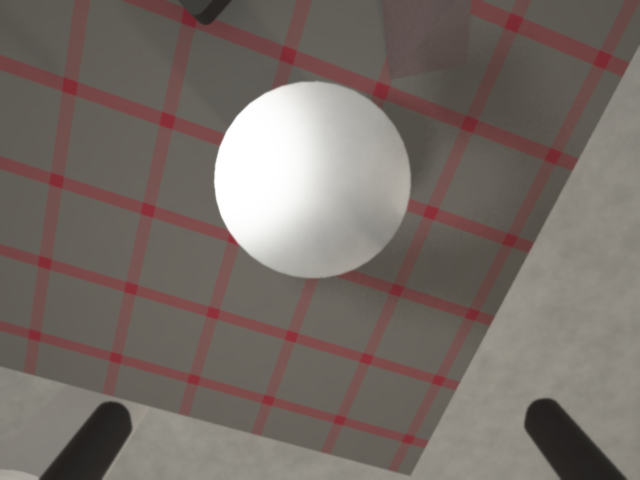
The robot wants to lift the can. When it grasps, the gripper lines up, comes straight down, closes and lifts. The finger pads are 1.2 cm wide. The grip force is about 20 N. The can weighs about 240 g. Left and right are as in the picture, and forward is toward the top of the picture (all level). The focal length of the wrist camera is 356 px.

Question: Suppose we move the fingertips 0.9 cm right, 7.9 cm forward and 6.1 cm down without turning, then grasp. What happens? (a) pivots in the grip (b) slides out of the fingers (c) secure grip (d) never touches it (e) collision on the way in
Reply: b

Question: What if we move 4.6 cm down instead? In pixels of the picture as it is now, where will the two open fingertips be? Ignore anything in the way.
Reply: [194, 323] and [454, 321]

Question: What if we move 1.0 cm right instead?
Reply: [174, 416] and [561, 413]

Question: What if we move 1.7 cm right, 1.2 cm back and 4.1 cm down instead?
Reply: [238, 359] and [500, 357]

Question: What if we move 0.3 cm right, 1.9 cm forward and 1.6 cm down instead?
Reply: [163, 317] and [509, 316]

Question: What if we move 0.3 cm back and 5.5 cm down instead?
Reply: [202, 319] and [445, 318]

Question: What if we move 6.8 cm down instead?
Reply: [211, 298] and [435, 297]

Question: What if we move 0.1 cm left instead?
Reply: [131, 416] and [519, 413]
